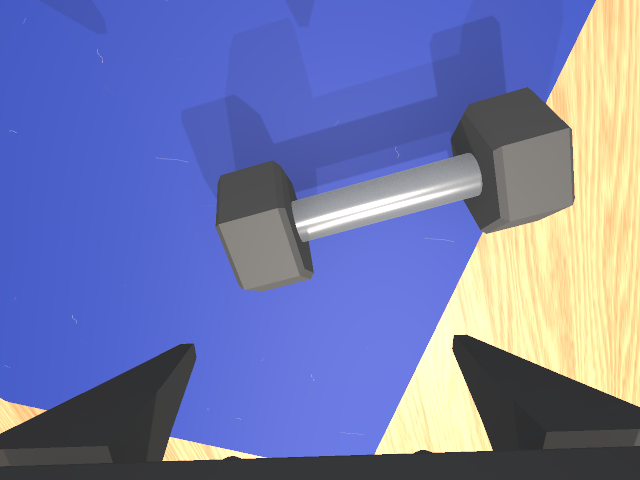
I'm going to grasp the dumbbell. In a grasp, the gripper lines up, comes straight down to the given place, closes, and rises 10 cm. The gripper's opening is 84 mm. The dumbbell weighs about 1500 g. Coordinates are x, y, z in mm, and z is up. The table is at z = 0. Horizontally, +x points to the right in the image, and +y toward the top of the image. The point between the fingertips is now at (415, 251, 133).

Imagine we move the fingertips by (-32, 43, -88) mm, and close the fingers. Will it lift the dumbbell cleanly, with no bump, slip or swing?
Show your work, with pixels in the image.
Open fingertips: (175, 170) and (341, 164)
Their height above the table: 45 mm
Way in: clear.
Between the pads: nothing. They close 3 mm to the side of it.
Answer: No

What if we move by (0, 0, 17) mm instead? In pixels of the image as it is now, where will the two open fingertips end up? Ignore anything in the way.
(177, 387) and (473, 377)

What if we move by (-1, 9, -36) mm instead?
(217, 276) and (424, 269)

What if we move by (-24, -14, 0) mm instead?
(128, 384) and (377, 376)

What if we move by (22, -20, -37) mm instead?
(277, 335) and (468, 329)
